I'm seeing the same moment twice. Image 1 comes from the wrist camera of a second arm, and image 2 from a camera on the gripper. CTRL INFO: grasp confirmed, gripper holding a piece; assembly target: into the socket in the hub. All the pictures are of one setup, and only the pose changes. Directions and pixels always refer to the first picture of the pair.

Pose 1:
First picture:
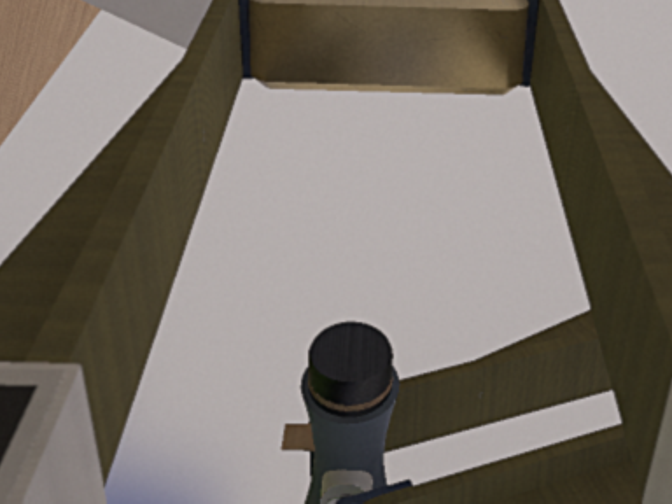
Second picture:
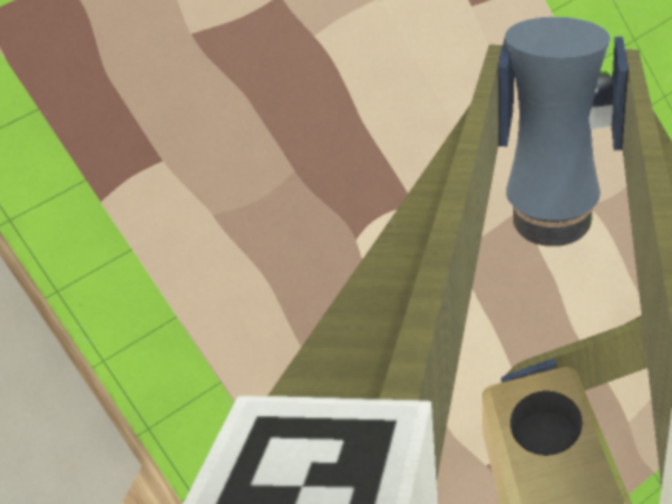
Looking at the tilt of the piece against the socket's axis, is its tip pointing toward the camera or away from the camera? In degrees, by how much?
0 deg
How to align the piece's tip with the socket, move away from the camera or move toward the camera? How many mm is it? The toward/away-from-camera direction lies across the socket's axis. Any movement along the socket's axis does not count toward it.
0.0 mm
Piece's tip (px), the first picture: (350, 350)
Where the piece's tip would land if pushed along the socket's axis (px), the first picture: (355, 64)

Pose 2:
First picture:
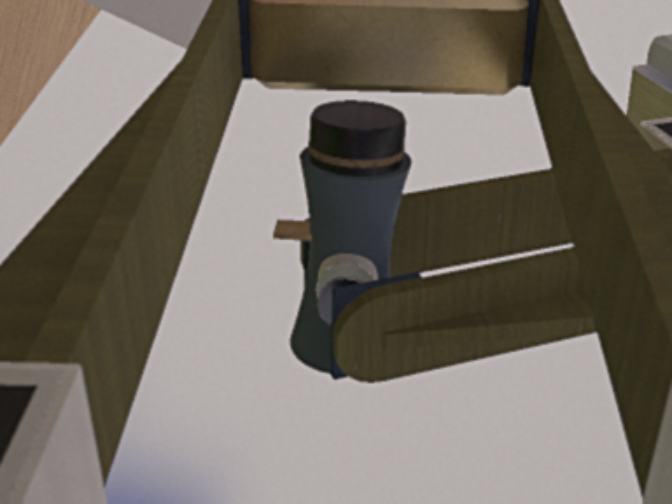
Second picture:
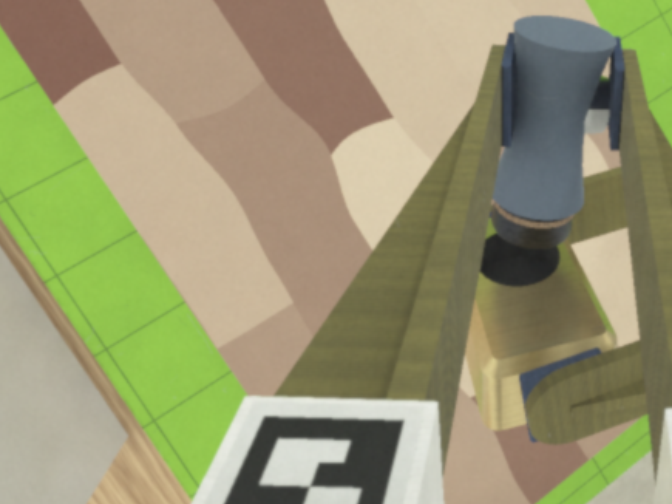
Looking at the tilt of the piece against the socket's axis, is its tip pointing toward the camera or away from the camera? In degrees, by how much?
Away, 9 deg
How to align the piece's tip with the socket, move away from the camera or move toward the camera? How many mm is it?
Away, 2.7 mm
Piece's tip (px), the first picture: (358, 113)
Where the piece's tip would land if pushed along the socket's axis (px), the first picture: (359, 70)

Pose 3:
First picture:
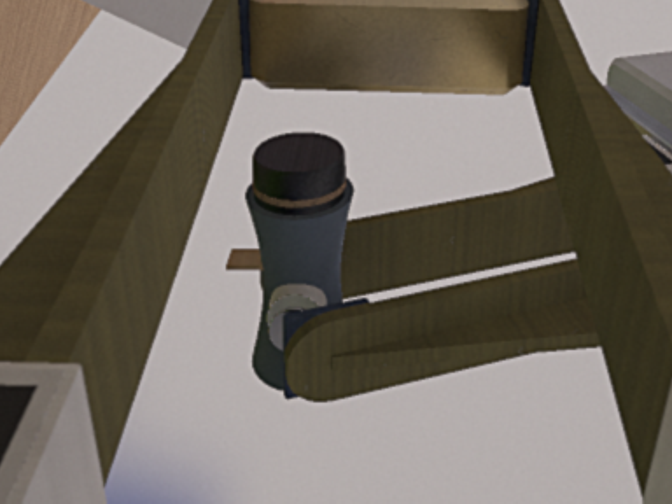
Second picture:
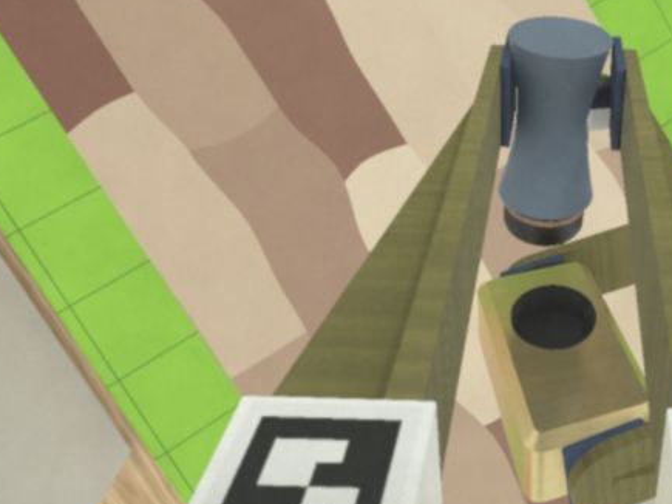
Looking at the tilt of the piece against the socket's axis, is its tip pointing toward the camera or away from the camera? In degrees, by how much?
Away, 3 deg
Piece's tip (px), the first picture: (299, 150)
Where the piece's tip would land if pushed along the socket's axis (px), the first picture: (298, 64)

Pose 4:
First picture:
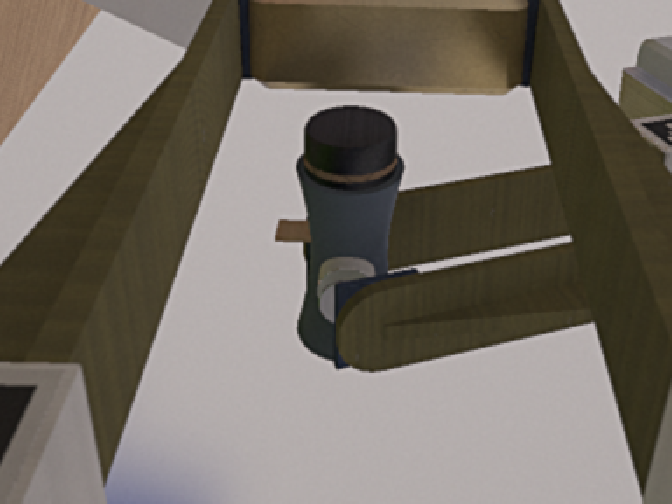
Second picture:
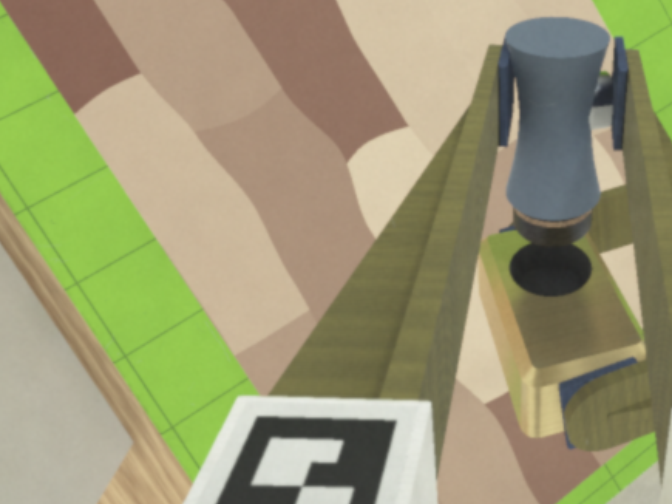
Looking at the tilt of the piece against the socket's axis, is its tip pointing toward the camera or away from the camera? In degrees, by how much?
0 deg
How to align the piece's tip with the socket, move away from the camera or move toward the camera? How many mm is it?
Away, 0.2 mm
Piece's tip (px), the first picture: (351, 125)
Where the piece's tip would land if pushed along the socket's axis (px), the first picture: (352, 65)

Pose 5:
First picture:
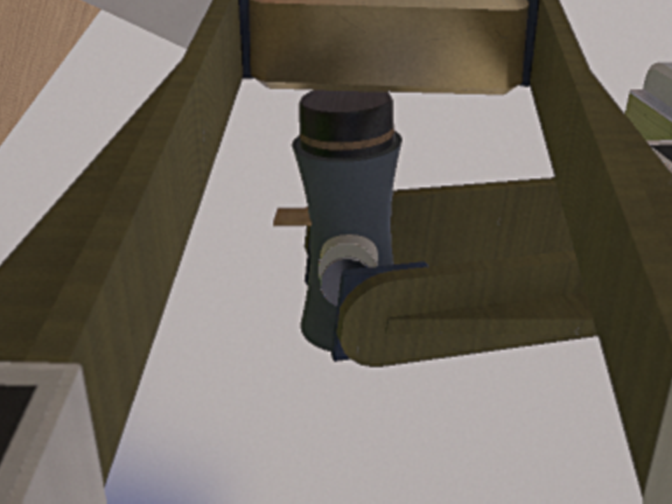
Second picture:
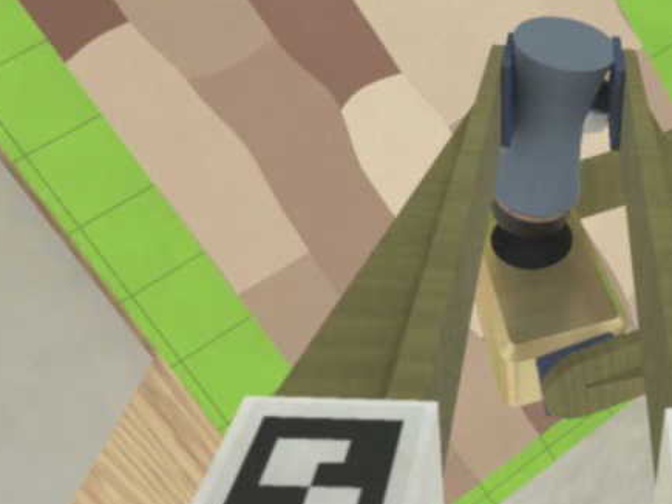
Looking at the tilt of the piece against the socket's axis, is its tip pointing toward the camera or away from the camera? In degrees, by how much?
Away, 8 deg
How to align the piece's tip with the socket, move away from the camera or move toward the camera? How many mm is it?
Toward, 0.3 mm
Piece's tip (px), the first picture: (345, 97)
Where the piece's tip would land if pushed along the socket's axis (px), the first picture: (346, 64)
